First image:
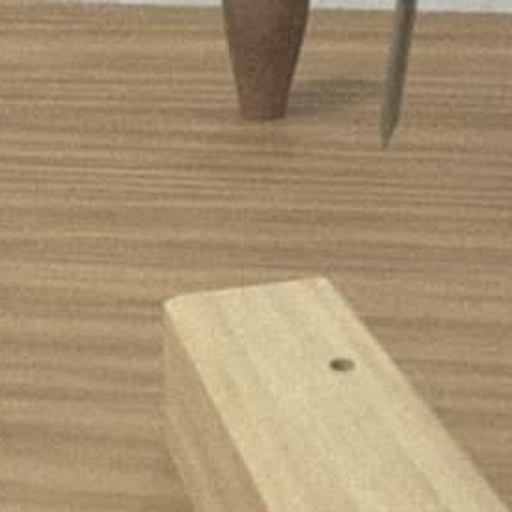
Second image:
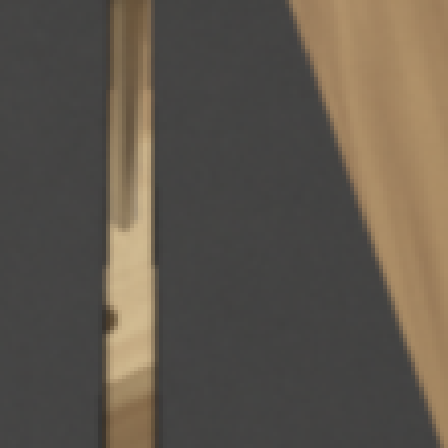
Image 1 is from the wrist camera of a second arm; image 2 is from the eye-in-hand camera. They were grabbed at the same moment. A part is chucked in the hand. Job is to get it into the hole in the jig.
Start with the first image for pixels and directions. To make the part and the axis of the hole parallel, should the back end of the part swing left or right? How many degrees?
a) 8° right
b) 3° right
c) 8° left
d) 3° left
d
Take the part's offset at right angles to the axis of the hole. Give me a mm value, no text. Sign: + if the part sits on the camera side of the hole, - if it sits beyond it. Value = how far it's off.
-2.0
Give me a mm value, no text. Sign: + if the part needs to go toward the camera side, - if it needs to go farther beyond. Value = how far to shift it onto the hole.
2.0
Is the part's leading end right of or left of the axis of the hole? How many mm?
Right, 2.4 mm
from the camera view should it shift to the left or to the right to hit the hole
to the left
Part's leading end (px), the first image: [384, 149]
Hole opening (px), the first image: [342, 365]
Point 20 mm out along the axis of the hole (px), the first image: [355, 208]
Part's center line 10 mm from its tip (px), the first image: [398, 54]
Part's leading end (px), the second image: [123, 231]
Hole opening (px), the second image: [101, 319]
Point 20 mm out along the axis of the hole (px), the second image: [97, 234]
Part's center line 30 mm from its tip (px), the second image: [127, 66]
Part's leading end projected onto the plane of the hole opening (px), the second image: [124, 343]
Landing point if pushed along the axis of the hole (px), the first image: [363, 358]
